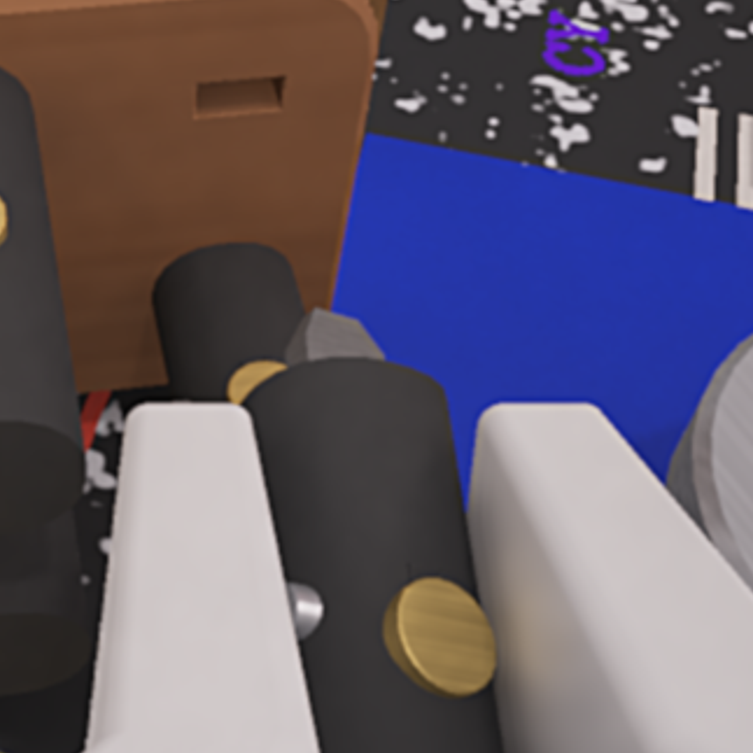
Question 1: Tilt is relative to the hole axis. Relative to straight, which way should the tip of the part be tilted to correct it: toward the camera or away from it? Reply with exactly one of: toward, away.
away
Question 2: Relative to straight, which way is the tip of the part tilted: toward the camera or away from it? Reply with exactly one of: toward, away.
toward
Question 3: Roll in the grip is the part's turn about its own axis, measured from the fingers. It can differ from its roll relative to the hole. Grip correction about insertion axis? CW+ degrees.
-26°
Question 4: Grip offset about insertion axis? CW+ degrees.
+26°
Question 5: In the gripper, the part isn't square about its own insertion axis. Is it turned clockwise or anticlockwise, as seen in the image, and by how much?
clockwise, 26°
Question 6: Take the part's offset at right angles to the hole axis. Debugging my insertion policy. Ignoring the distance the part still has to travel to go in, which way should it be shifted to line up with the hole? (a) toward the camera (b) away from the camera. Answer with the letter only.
b
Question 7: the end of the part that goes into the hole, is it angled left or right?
right
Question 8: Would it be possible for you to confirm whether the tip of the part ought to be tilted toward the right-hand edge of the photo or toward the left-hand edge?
It ought to be tilted toward the left-hand edge.
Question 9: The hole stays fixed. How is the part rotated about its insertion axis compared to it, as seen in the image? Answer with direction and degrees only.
clockwise 26 degrees
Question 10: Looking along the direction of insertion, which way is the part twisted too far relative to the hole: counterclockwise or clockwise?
clockwise
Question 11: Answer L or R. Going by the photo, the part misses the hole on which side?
R
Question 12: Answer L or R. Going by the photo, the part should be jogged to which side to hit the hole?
L
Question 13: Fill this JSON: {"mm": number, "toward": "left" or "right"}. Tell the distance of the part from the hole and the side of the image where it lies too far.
{"mm": 1, "toward": "right"}
